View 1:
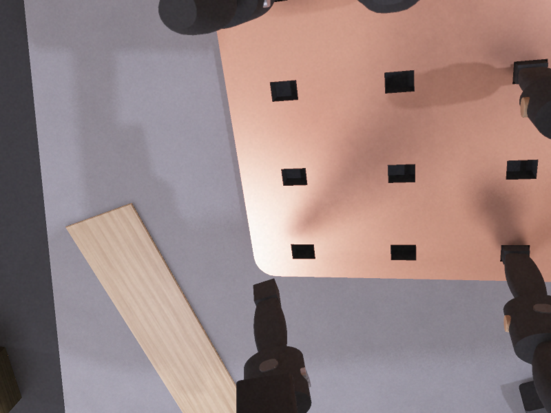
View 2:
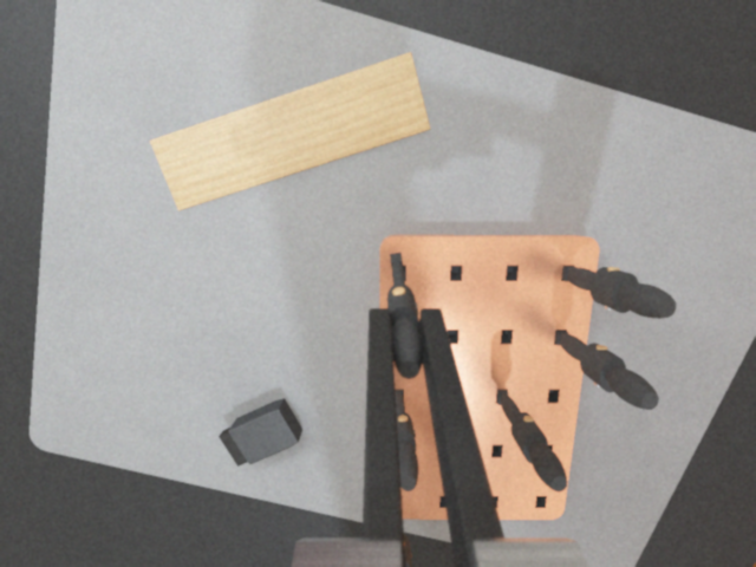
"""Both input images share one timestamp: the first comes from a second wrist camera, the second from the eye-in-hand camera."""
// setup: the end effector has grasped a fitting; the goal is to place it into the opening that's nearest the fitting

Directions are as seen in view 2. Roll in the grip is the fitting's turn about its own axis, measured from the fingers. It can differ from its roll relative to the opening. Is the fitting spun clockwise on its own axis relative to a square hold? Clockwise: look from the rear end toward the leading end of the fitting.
no
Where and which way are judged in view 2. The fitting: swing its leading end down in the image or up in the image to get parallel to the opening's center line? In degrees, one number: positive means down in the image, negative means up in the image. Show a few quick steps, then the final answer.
Leading end at x=396, y=259
50 mm back along its center line: x=403, y=316
If it were straight, that would be at x=403, y=278
The difference has a component of 39.4 px down in the image
At about 2.62 px/mm, that's 39.4 / 2.62 = 15.0 mm
Its rear end leans asin(15.0 / 50) = 17° that way, so its leading end points up in the image
So: 17
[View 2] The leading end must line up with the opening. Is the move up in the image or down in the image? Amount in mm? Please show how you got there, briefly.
Leading end at x=396, y=259, opening at x=400, y=273
Gap along the axis ≈ 19.8 mm
Pushed straight in, it lands at x=394, y=254
Its miss has a component of 18.3 px up in the image
Scale that way ≈ 1.81 px/mm
Offset = 18.3 / 1.81 = 10.1 mm
So: down, 10.1 mm
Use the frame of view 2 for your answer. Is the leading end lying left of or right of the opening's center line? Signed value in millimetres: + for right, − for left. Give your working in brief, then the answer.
Leading end at x=396, y=259, opening at x=400, y=273
Gap along the axis ≈ 19.8 mm
Pushed straight in, it lands at x=394, y=254
Its miss has a component of 5.7 px left
Scale that way ≈ 1.83 px/mm
Offset = 5.7 / 1.83 = 3.1 mm
So: -3.1
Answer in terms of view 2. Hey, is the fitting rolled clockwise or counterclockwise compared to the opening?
counterclockwise
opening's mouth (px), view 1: x=303, y=251
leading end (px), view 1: x=266, y=287
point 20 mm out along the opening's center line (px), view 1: x=292, y=280
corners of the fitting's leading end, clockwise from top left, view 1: x=253, y=284, x=274, y=277, x=279, y=290, x=258, y=296
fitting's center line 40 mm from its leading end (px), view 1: x=273, y=365
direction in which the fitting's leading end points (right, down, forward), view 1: [-0.07, -0.40, 0.91]
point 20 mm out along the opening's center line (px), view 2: x=402, y=280
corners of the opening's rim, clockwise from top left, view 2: x=394, y=265, x=406, y=265, x=406, y=281, x=394, y=281
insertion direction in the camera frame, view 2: [0.00, -0.23, 0.97]
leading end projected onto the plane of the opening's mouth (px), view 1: x=278, y=258
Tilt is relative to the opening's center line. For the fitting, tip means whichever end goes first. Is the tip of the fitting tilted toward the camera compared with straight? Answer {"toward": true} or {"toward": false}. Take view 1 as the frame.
{"toward": false}
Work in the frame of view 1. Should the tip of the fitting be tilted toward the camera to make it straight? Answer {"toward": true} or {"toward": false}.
{"toward": true}
